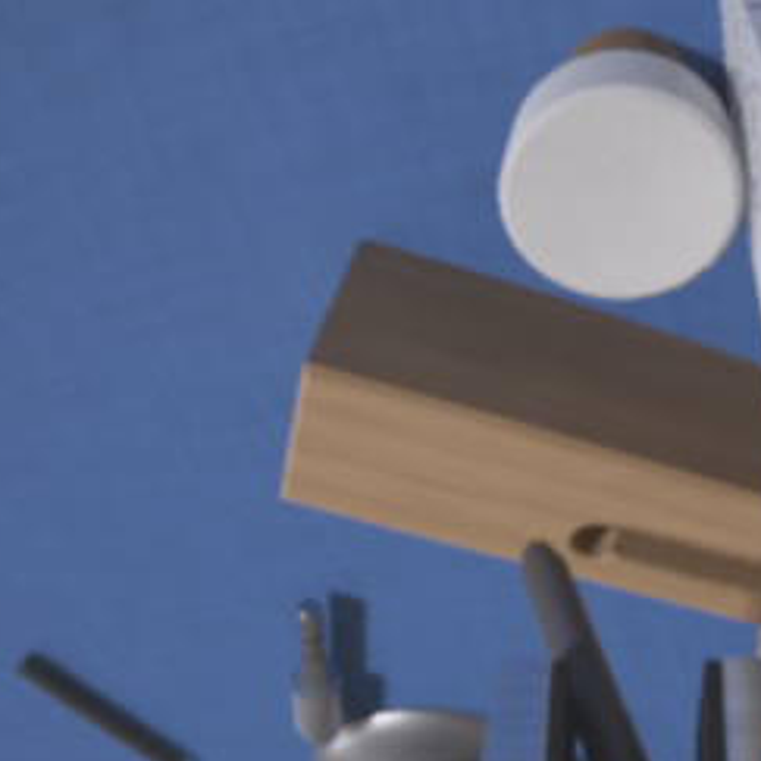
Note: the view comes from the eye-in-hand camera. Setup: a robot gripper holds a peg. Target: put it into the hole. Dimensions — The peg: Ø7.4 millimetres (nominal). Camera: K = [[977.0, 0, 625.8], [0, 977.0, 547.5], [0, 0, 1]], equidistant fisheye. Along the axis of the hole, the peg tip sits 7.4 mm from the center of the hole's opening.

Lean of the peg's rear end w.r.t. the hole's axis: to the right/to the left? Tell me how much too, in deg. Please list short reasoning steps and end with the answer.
Leading end at x=535, y=550
30 mm back along its center line: x=597, y=709
If it were straight, that would be at x=519, y=718
The difference has a component of 77.1 px to the right
At about 7.62 px/mm, that's 77.1 / 7.62 = 10.1 mm
Its rear end leans asin(10.1 / 30) = 20° that way, so its leading end points to the left
Answer: 20 degrees right
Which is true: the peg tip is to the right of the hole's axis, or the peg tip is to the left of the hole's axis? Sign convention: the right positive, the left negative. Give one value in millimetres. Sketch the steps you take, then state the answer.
Leading end at x=535, y=550, hole at x=595, y=543
Gap along the axis ≈ 7.4 mm
Pushed straight in, it lands at x=539, y=515
Its miss has a component of 58.0 px to the left
Scale that way ≈ 6.34 px/mm
Offset = 58.0 / 6.34 = 9.1 mm
Answer: -9.1
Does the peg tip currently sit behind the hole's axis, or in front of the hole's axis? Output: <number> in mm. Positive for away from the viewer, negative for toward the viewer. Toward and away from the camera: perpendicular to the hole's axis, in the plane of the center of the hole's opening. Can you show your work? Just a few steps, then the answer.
Leading end at x=535, y=550, hole at x=595, y=543
Gap along the axis ≈ 7.4 mm
Pushed straight in, it lands at x=539, y=515
Its miss has a component of 23.0 px toward the viewer
Scale that way ≈ 4.41 px/mm
Offset = 23.0 / 4.41 = 5.2 mm
Answer: -5.2
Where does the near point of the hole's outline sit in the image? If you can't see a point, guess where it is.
x=597, y=526
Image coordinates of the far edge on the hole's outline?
x=593, y=559
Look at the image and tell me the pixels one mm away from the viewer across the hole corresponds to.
4.3
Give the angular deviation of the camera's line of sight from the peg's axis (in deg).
48
